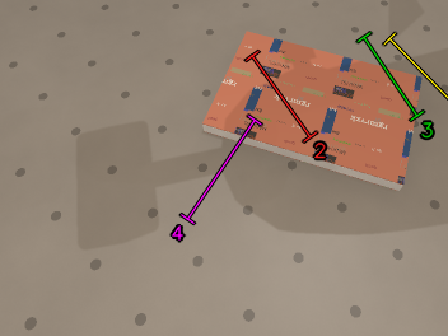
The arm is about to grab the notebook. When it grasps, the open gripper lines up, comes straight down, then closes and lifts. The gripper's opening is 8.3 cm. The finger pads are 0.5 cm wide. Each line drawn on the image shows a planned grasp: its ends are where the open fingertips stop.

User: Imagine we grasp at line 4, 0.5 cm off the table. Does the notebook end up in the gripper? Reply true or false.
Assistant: false
